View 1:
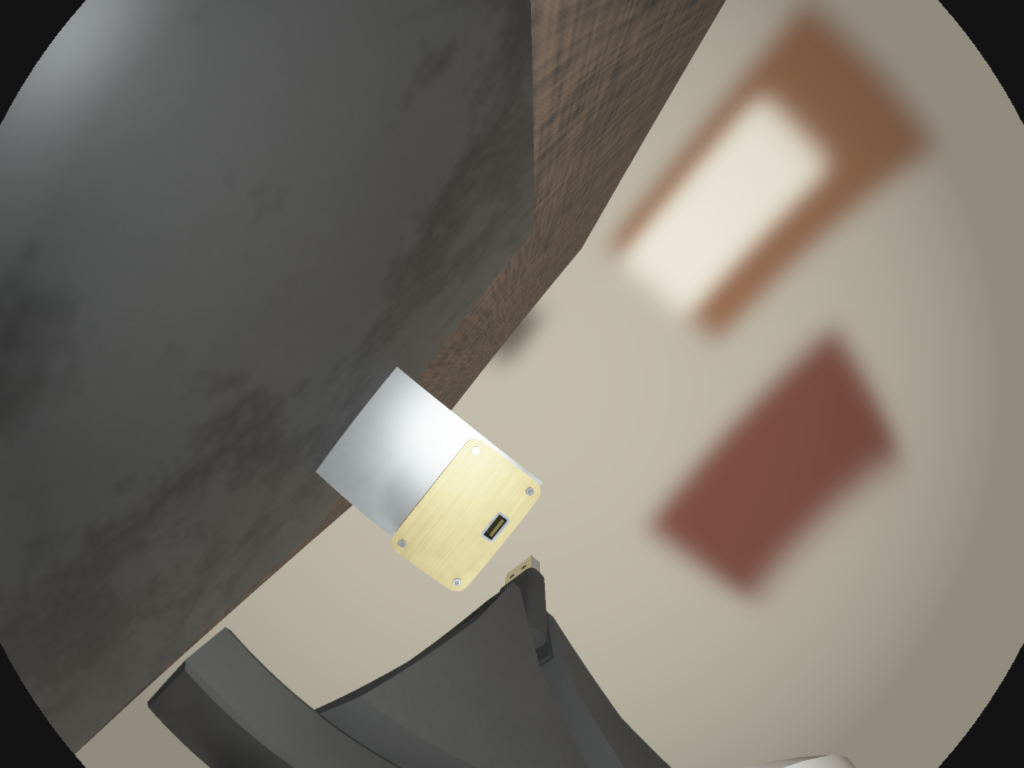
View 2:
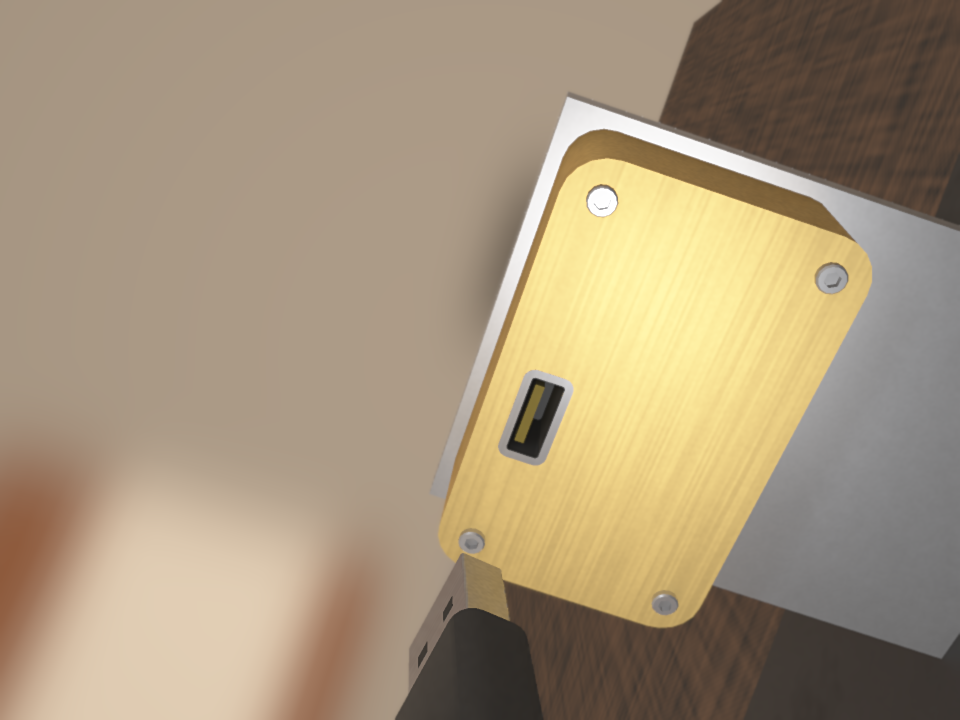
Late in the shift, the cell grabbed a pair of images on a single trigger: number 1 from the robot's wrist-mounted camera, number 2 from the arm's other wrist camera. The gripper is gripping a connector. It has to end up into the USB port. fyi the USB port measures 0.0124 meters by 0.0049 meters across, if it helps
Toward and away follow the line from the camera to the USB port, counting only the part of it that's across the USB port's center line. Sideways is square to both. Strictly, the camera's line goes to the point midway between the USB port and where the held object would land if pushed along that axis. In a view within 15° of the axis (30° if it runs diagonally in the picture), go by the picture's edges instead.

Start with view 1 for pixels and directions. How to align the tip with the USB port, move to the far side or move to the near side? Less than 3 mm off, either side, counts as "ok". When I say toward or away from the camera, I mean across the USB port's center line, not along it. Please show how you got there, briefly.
View 1: tip at (522, 568), USB port at (495, 527)
View 2: tip at (454, 609), USB port at (535, 418)
Let g be the gap along the axis, d the offset away from view 1's camera, and s the offset to the right in view 1
s ≈ 3.1 mm
In view 1 it looks 17.4 mm out along the axis: 0.27 g + 0.96 d - 0.03 s = 17.4
In view 2 it looks 19.6 mm out along the axis: 0.47 g - 0.61 d + 0.64 s = 19.6
Solving: g = 44.8 mm, d = 5.6 mm
So: near side
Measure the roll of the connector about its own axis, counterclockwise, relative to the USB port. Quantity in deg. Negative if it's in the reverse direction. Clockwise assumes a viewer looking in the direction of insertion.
-9
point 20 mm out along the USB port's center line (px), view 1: (500, 539)
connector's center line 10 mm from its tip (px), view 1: (522, 582)
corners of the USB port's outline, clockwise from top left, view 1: (499, 514), (507, 520), (491, 540), (482, 534)
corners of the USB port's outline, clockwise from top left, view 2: (532, 376), (566, 387), (537, 459), (505, 448)
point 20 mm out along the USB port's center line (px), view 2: (528, 494)
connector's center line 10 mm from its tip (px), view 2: (458, 667)
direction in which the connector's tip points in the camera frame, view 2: [-0.06, -0.27, 0.96]
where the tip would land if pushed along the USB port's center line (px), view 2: (492, 404)
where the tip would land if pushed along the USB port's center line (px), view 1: (506, 535)
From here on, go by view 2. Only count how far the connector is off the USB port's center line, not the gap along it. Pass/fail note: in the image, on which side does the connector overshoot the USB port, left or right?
Left
